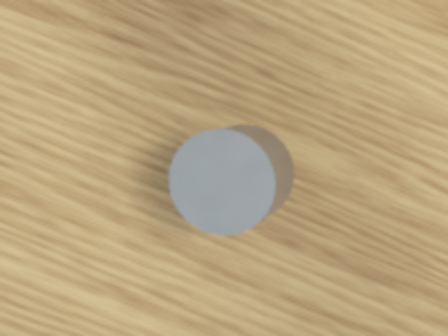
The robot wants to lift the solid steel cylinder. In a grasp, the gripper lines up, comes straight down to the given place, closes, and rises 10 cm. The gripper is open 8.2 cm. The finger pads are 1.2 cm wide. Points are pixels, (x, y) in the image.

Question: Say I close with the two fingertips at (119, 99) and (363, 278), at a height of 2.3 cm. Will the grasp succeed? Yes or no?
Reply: Yes
